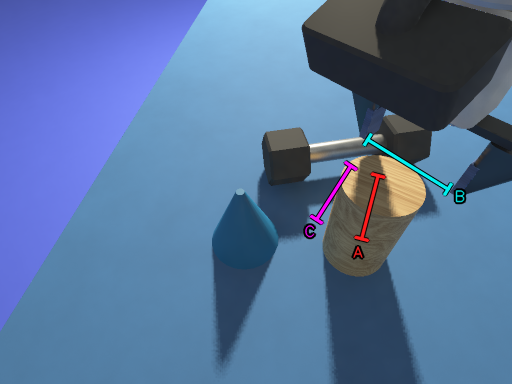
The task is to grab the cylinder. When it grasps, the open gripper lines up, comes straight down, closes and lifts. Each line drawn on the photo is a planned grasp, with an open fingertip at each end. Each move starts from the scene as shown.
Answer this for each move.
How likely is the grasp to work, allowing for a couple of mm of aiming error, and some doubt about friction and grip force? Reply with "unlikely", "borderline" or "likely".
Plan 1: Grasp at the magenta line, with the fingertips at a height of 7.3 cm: unlikely
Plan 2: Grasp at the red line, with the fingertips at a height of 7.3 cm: likely
